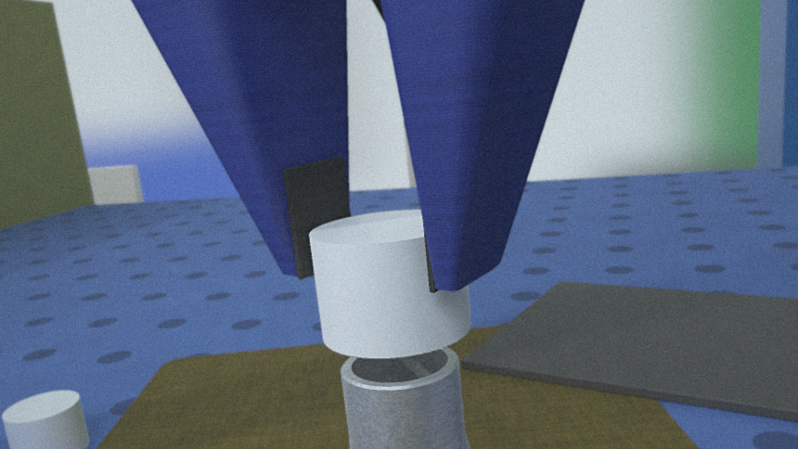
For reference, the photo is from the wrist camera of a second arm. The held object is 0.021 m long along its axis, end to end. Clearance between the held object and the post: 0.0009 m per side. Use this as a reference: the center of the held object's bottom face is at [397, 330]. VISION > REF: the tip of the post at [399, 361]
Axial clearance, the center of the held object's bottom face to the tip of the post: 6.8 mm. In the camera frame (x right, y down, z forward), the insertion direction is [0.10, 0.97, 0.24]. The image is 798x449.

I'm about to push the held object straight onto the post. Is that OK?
Yes. It's lined up and straight, so guide it straight on.
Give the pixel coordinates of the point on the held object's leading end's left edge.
[323, 338]
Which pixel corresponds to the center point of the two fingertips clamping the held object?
[388, 272]
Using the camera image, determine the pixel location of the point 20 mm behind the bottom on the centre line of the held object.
[386, 231]
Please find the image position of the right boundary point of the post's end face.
[455, 355]
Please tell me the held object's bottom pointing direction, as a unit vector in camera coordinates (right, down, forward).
[0.10, 0.97, 0.24]
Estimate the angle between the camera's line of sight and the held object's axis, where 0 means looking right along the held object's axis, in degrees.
70°
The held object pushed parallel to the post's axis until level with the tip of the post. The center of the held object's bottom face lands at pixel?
[400, 362]
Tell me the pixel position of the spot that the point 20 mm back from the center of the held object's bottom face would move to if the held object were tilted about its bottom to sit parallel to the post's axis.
[386, 231]
